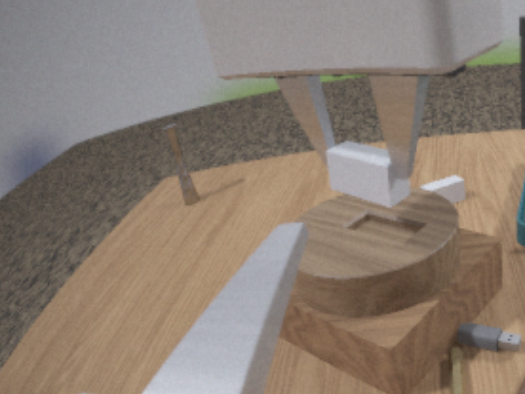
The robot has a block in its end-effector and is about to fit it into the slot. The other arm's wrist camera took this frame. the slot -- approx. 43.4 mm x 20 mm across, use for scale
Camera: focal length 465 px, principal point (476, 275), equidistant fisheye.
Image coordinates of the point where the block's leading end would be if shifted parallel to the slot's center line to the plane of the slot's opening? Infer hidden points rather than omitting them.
(381, 258)

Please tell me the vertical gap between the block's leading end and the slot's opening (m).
0.0377 m

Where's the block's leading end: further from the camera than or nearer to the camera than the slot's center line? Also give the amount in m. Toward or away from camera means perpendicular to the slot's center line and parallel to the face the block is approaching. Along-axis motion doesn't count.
Can't tell exactly from this view: probably between 0.0400 m nearer and 0.0300 m nearer. A closer look or another angle would help.

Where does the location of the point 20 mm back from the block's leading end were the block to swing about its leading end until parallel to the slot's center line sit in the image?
(363, 153)

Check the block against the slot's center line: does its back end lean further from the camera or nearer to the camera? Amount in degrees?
nearer, 3 degrees

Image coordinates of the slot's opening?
(383, 225)

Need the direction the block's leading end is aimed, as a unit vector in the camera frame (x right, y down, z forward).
[-0.02, 0.79, 0.61]

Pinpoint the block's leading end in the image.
(369, 192)

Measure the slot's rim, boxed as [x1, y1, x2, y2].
[345, 210, 422, 241]
